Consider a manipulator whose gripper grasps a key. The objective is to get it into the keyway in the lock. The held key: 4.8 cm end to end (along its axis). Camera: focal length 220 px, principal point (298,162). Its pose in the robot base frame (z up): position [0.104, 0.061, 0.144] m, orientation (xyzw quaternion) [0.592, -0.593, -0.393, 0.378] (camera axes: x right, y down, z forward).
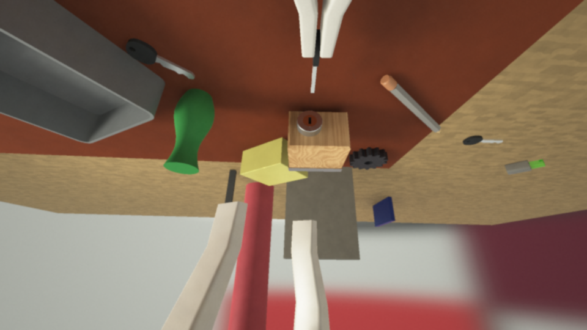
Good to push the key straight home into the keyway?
Yes. It's lined up and straight, so push it straight in.
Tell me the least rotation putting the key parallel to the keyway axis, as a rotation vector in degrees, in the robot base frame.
[0, 0, 0]
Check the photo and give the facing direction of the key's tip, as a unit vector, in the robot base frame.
[-1.00, 0.02, 0.00]
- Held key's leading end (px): (312,91)
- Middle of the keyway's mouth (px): (309,120)
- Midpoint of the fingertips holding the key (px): (316,45)
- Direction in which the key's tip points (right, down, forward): [-0.01, 0.40, 0.91]
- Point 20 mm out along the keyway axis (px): (311,107)
